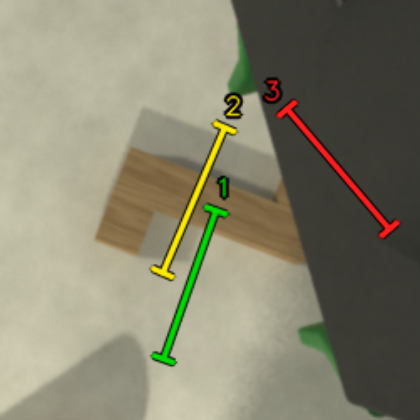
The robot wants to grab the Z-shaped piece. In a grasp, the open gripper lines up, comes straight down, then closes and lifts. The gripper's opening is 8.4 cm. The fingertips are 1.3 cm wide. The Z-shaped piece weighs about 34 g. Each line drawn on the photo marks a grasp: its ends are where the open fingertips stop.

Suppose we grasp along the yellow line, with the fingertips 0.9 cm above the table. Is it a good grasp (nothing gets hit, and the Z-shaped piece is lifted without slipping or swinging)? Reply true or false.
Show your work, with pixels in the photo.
Open fingertips: (162, 272) and (224, 127)
Way in: clear.
The fingers overlap it by 0.6 cm from their tips.
Width at the pads: 2.3 cm
Once gripped, the pads press on it head-on.
Weight: about 34 g
Center of mass: (214, 206), 1.2 cm horizontally from the middle of where it's gripped
The pads can hold that.
Answer: true
